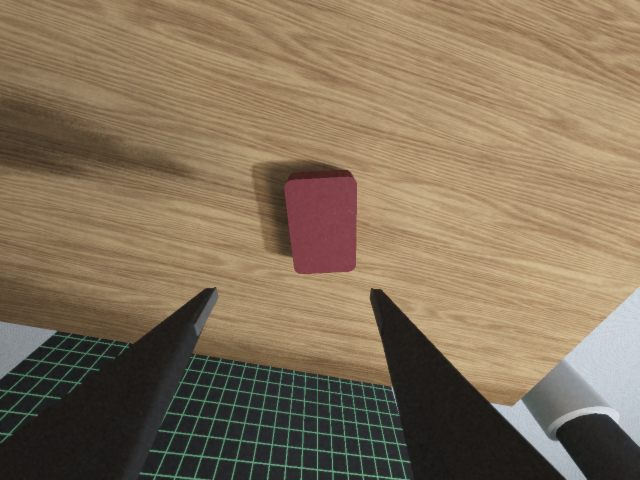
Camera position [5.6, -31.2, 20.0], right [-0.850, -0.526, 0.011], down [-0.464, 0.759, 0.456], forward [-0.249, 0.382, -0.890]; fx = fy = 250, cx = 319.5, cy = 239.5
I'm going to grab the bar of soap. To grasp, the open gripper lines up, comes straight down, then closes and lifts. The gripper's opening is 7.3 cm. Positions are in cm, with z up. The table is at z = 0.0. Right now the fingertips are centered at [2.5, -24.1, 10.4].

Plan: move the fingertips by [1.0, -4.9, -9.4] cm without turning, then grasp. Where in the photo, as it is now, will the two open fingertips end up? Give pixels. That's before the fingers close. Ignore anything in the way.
[274, 157] and [374, 158]

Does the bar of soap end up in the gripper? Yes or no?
No
